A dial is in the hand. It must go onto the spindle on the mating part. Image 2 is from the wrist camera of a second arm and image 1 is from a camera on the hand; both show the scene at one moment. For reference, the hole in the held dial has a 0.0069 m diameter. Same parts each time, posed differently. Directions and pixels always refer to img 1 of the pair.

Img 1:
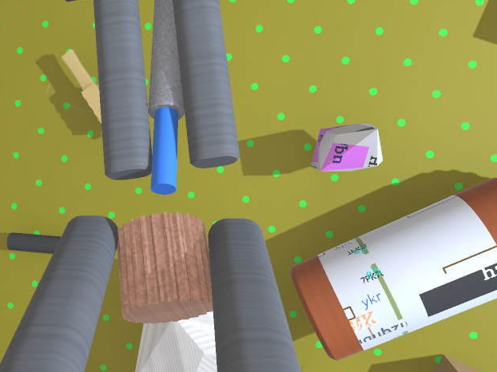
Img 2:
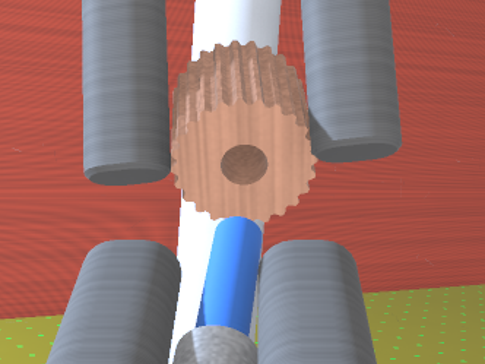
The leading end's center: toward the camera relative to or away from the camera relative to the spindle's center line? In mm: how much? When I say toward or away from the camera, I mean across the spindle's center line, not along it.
3.4 mm toward

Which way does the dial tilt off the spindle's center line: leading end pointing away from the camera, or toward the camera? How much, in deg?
1° away

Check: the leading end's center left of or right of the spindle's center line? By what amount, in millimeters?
0.3 mm left

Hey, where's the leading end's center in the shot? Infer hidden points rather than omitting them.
[160, 230]

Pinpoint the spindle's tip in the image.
[163, 189]

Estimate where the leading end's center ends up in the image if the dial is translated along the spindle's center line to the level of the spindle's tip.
[162, 183]

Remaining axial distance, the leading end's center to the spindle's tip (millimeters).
12.8 mm

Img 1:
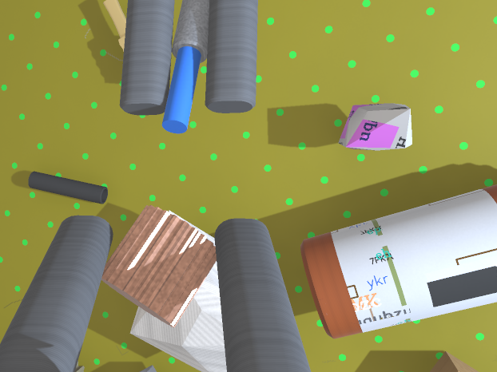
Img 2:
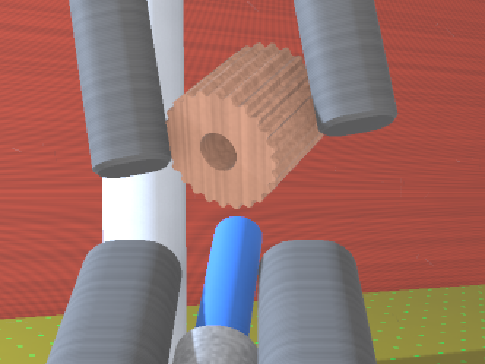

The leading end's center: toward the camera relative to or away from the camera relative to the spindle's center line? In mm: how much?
1.7 mm away

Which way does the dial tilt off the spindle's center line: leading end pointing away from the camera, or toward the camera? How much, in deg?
7° toward

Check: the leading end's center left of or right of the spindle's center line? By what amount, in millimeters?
6.8 mm right

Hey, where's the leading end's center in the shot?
[182, 231]

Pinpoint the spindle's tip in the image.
[174, 126]

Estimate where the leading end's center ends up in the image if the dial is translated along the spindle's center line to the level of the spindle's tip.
[199, 135]

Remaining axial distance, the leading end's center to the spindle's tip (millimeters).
27.0 mm

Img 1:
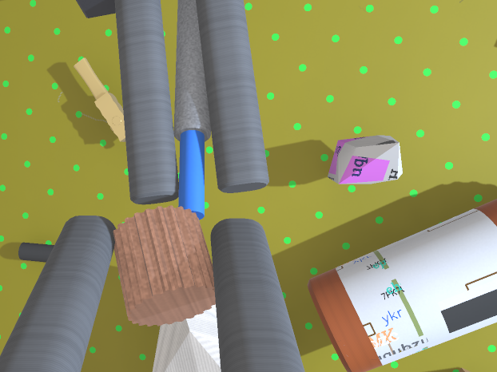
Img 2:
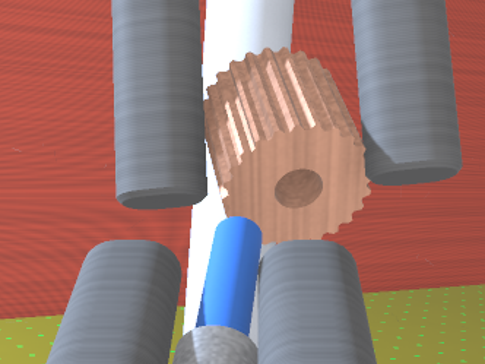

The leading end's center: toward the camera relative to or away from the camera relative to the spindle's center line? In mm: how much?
3.1 mm toward

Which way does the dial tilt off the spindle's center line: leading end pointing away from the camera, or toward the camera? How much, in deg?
8° away

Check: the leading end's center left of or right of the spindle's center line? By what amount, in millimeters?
8.7 mm left

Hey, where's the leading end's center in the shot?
[155, 230]

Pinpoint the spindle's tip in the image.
[191, 215]

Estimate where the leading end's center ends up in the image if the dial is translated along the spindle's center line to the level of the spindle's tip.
[156, 210]

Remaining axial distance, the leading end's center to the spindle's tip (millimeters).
5.3 mm

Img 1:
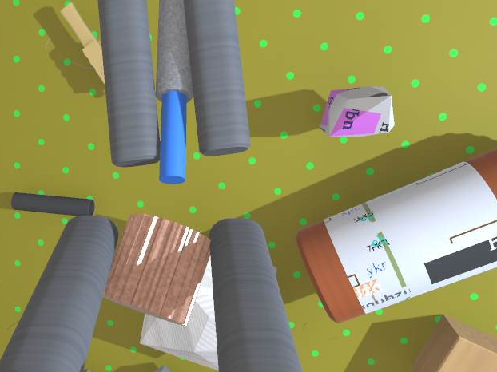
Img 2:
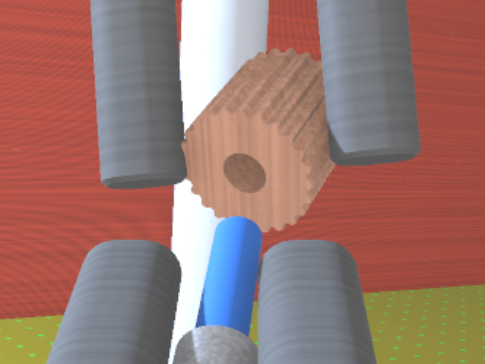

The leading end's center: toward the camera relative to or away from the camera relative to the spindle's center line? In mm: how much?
1.5 mm toward

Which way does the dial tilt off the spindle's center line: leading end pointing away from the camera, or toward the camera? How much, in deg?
2° toward

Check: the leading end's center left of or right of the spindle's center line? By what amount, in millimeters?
0.2 mm right

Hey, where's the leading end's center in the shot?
[171, 230]

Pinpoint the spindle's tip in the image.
[172, 180]

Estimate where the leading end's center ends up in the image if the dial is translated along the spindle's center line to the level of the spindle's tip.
[172, 178]

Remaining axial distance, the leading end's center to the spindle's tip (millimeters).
13.6 mm

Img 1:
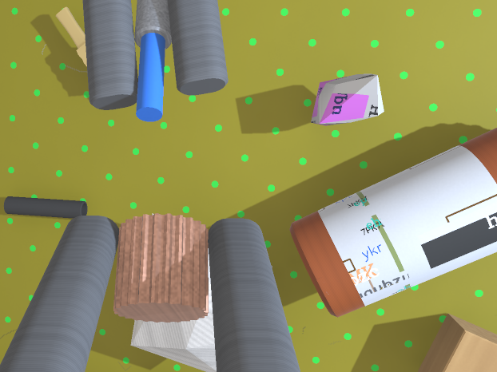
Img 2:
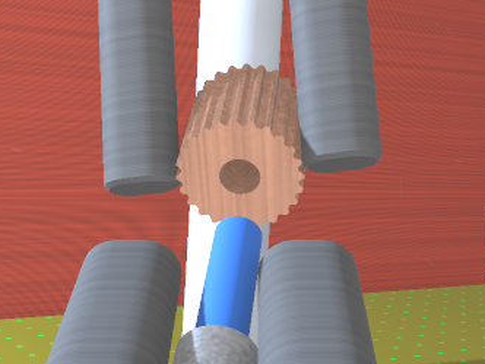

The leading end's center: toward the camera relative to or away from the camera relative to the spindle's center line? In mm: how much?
7.7 mm away

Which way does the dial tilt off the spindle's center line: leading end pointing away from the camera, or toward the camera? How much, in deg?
0°

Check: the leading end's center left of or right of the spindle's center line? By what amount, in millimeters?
4.9 mm right

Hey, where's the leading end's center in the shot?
[163, 230]

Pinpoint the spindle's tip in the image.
[149, 114]

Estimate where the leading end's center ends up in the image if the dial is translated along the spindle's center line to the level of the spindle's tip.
[167, 131]

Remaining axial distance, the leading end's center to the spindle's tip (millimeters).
27.9 mm

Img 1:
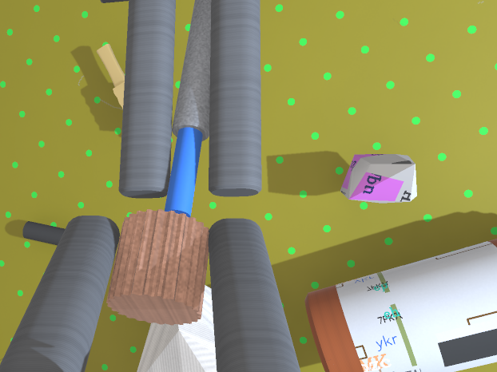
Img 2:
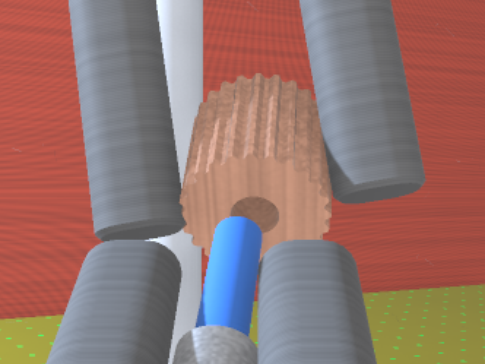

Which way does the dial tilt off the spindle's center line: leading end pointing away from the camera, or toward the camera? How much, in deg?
5° away

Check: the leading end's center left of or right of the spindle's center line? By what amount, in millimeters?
1.9 mm left

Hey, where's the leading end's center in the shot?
[166, 230]

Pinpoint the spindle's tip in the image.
[177, 215]

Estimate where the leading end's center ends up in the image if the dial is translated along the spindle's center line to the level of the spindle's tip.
[169, 213]

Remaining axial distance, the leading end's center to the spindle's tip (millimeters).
4.4 mm
